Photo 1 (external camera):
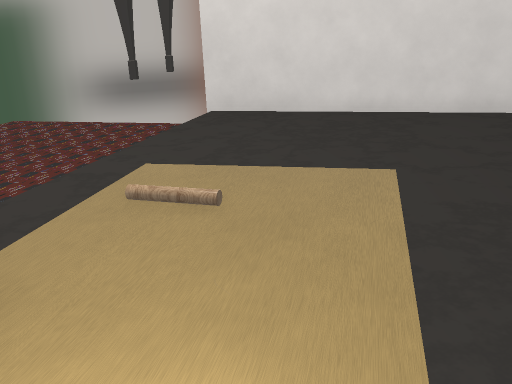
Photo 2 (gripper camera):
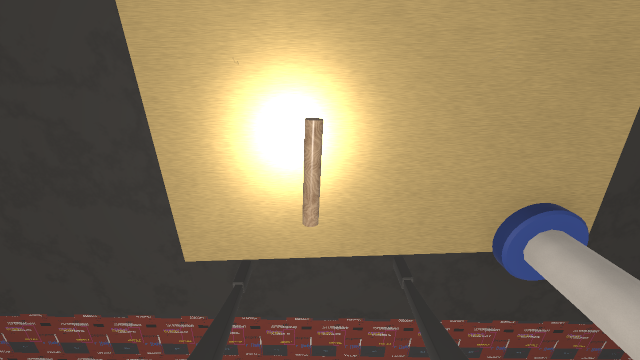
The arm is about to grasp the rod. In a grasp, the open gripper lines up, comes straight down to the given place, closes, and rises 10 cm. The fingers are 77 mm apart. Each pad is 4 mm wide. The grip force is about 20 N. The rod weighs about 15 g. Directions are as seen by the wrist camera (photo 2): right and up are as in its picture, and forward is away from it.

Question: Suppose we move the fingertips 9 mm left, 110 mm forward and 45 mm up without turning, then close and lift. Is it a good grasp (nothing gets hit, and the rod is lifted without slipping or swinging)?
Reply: No

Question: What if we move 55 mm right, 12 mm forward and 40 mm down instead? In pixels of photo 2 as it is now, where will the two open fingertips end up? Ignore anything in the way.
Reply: [350, 326] and [480, 322]

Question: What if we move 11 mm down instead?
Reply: [251, 286] and [393, 282]

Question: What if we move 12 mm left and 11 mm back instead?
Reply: [222, 272] and [375, 268]

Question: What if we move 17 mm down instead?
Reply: [251, 296] and [393, 292]
